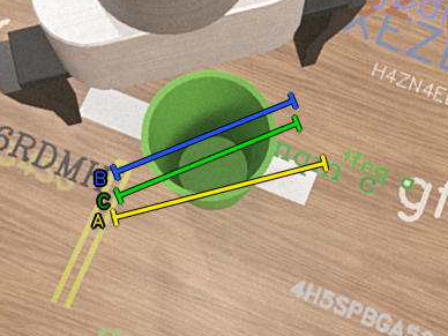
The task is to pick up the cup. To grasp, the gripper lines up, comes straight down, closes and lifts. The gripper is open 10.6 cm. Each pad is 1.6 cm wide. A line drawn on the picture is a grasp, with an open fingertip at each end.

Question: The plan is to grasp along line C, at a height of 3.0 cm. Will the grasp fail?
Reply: No
